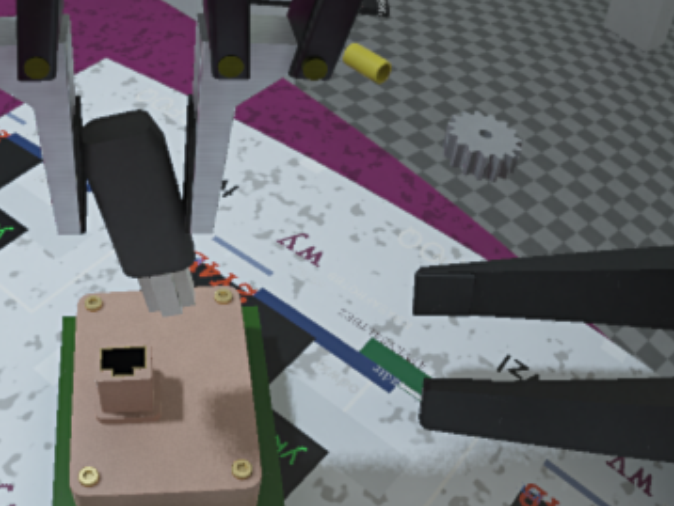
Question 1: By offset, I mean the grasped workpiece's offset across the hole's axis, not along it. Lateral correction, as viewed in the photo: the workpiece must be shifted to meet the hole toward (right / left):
Left

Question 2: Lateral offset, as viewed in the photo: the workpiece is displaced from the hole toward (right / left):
Right

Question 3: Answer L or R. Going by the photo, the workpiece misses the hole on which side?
R

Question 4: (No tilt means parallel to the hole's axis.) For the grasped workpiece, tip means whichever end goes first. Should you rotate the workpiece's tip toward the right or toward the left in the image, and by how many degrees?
Toward the left, 10°

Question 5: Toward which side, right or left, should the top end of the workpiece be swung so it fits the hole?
right

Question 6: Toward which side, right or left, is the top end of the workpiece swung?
left
